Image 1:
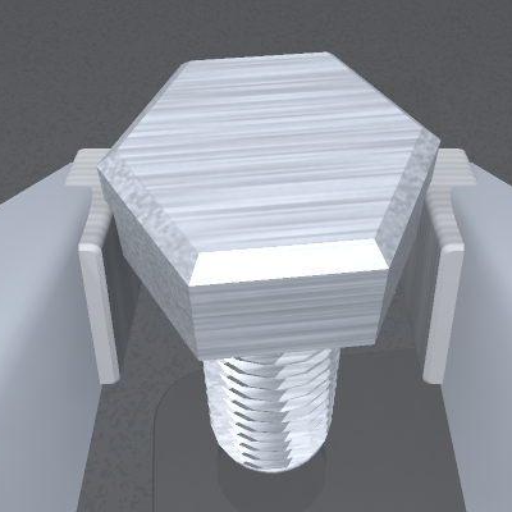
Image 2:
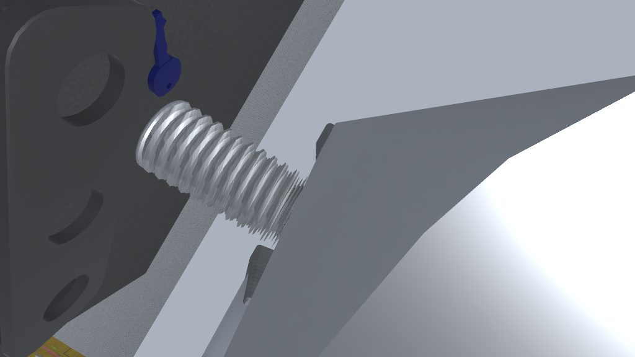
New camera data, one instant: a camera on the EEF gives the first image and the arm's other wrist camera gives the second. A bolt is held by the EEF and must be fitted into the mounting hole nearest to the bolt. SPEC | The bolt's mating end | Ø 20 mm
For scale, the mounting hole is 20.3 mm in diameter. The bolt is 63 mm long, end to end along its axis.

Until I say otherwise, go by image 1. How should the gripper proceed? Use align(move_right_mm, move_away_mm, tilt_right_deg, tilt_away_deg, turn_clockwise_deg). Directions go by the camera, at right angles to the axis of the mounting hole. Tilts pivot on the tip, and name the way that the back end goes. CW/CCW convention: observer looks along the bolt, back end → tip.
align(0.0, 0.1, 0, 0, 0)
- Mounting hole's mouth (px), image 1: (271, 462)
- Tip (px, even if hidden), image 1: (271, 413)
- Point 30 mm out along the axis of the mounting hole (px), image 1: (271, 383)
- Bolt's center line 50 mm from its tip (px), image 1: (271, 218)
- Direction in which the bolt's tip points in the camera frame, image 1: [0.00, 0.71, 0.71]
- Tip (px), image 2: (162, 133)
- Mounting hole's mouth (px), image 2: (94, 91)
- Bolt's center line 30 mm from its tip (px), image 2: (266, 196)
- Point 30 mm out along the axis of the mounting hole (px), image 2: (197, 154)
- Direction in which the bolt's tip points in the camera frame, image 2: [-0.85, -0.52, 0.00]
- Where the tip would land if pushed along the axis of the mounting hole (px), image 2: (93, 91)
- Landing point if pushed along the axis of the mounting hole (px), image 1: (271, 462)
